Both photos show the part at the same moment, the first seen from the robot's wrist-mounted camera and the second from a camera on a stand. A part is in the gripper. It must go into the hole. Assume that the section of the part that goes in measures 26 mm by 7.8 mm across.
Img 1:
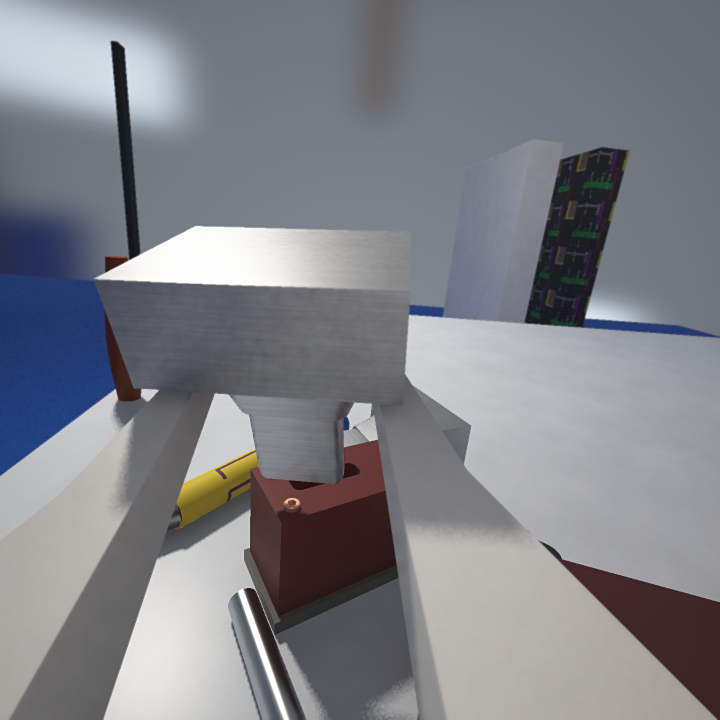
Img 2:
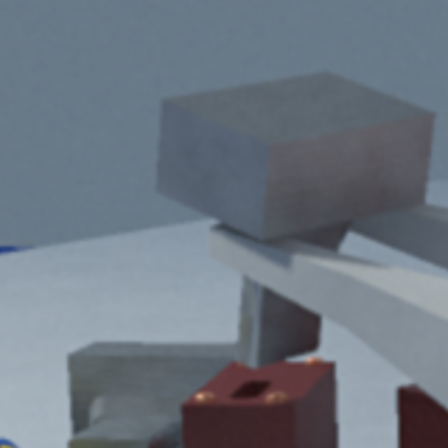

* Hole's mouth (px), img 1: [325, 475]
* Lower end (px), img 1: [302, 471]
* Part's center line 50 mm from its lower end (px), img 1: [286, 328]
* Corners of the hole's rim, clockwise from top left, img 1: [286, 478], [351, 461], [362, 473], [295, 491]
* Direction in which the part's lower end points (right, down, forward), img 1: [0.00, 0.85, 0.52]
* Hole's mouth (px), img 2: [251, 389]
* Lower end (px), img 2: [278, 355]
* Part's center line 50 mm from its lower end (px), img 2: [293, 176]
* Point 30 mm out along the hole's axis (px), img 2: [246, 281]
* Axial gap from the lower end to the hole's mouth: 11.9 mm
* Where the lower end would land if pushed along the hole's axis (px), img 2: [279, 398]
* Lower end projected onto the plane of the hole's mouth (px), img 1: [301, 503]
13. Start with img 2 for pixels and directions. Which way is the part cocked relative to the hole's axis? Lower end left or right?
Left
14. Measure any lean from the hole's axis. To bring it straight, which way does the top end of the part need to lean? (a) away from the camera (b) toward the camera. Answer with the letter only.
a
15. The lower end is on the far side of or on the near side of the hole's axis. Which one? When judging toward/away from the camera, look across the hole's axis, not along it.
Near side
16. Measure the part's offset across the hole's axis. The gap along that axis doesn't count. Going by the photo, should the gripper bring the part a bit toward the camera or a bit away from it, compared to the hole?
A bit away from the camera, 15.8 mm.
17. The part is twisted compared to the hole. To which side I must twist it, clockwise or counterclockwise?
Counterclockwise
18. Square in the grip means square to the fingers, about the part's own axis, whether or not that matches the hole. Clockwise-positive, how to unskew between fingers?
-11°
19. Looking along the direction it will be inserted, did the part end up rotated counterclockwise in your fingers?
No
